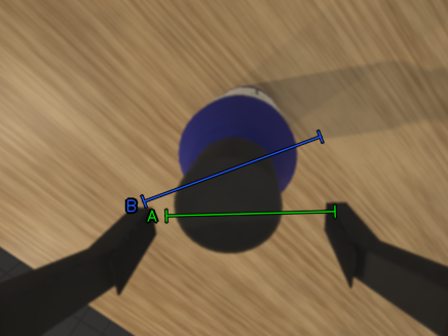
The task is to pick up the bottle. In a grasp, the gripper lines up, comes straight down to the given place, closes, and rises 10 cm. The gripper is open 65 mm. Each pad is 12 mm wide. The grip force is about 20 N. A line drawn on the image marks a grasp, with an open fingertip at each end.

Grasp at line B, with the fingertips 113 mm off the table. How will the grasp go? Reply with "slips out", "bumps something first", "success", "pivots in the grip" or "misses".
success
